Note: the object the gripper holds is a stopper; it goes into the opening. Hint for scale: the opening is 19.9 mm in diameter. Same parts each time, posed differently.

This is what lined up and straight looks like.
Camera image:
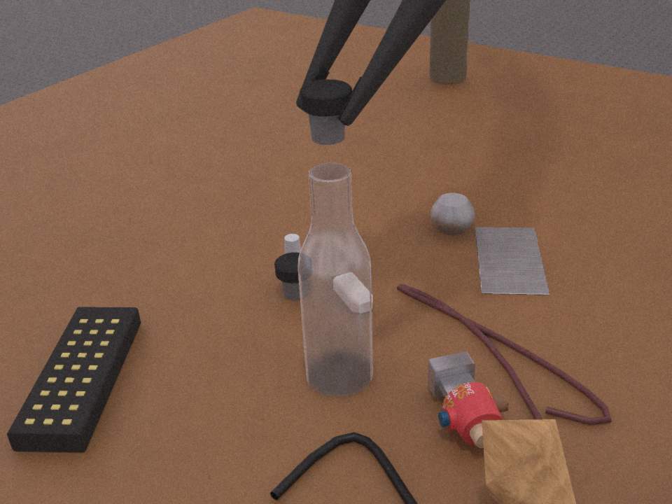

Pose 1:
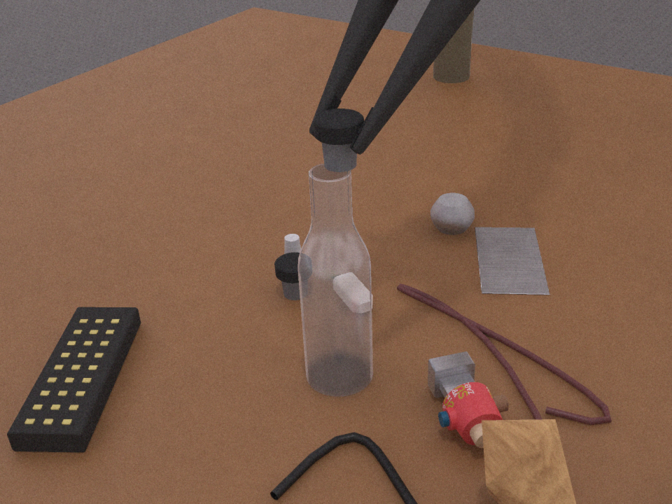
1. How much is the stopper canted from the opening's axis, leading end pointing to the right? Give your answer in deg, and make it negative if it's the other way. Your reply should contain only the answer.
0
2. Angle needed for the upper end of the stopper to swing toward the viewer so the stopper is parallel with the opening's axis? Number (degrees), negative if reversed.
+1
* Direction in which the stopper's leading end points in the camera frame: [0.04, 0.85, 0.52]
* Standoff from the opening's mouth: 2 mm

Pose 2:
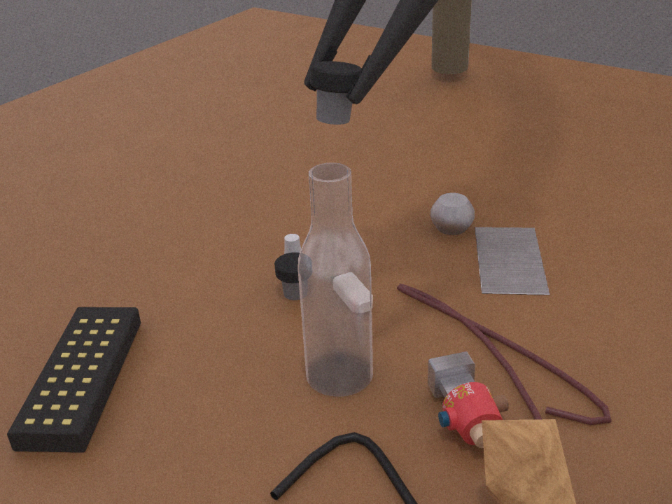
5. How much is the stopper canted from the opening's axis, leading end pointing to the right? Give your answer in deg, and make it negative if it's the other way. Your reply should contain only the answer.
-7
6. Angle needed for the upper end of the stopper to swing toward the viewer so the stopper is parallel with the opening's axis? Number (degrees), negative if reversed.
+7
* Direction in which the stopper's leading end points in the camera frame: [-0.08, 0.90, 0.43]
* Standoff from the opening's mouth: 29 mm

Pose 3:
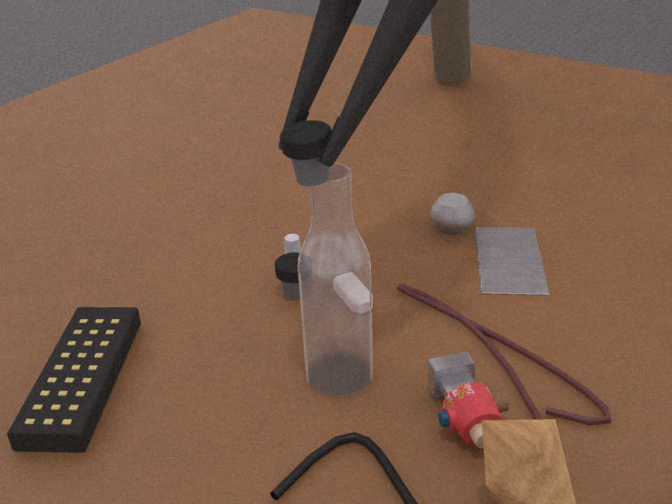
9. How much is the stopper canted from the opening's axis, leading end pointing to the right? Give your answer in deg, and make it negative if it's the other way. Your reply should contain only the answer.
+6
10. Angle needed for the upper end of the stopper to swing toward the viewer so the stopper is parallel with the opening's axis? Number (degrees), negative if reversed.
-1
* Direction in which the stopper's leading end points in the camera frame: [0.13, 0.83, 0.55]
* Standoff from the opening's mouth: 1 mm

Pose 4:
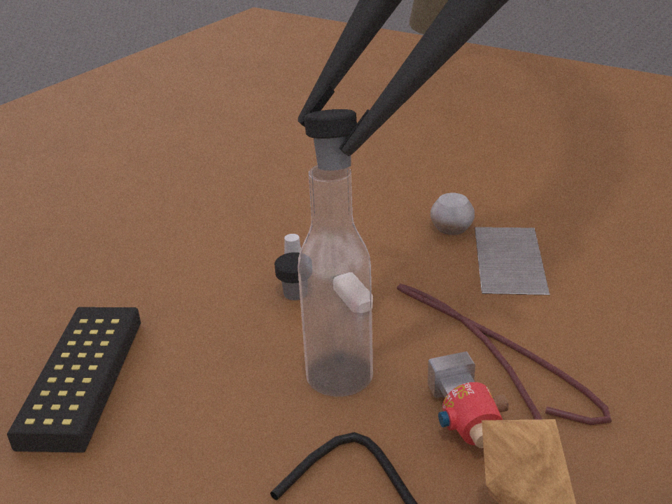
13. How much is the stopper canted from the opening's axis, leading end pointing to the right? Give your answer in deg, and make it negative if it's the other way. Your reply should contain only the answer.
+2
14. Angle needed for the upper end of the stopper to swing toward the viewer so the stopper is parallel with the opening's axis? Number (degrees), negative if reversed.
+13
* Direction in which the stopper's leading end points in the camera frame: [0.08, 0.94, 0.33]
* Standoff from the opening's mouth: 9 mm

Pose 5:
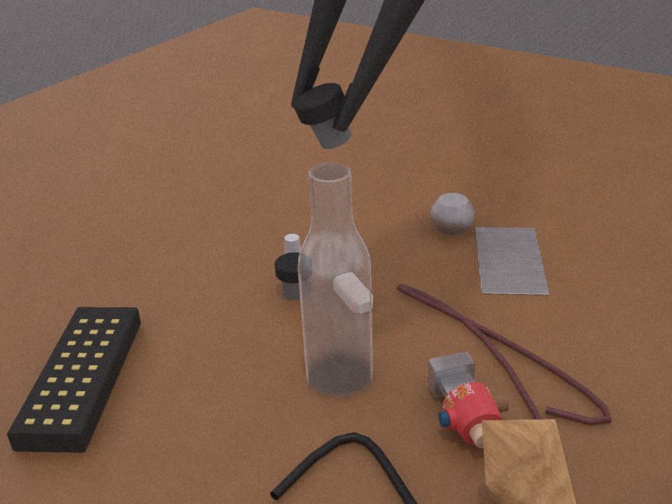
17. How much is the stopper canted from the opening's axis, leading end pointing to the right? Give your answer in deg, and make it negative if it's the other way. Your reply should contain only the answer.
+20
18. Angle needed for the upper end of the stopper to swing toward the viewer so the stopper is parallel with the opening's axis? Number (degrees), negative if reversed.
0
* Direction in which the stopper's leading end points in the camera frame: [0.38, 0.77, 0.51]
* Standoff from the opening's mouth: 16 mm

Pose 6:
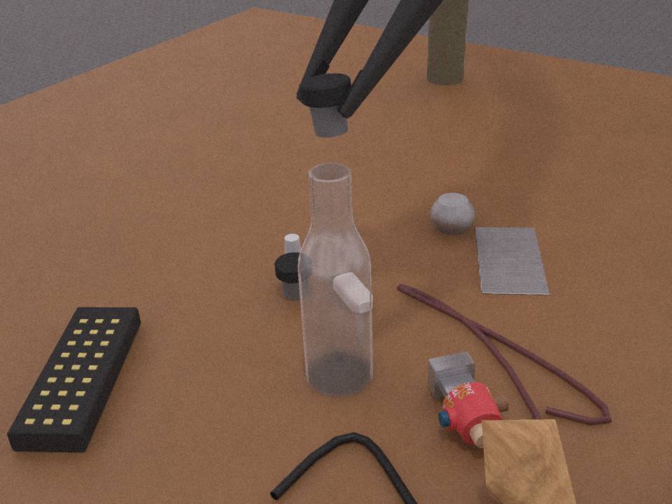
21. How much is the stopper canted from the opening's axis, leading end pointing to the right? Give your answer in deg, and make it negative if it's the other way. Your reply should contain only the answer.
+5
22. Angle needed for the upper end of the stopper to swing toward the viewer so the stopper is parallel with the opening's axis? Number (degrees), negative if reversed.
+5
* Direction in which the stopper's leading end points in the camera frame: [0.13, 0.88, 0.46]
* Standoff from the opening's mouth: 23 mm

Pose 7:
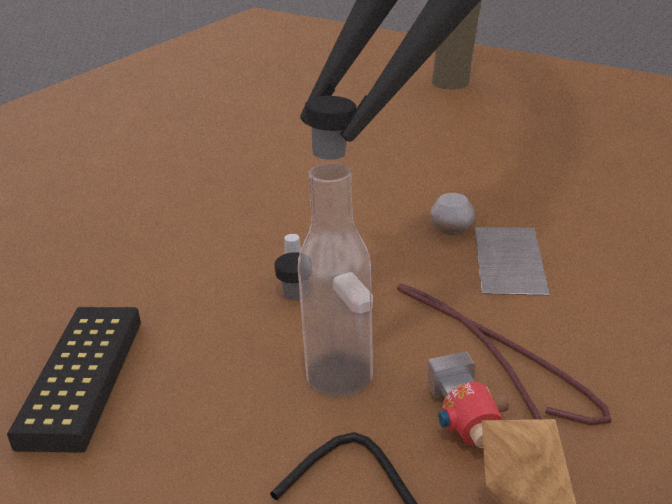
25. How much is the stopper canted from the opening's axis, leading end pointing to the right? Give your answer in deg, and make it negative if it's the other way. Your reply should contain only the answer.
-5
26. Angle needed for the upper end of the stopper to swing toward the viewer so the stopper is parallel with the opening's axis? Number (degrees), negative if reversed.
+3
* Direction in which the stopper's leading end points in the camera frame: [-0.04, 0.87, 0.49]
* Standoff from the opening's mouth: 11 mm
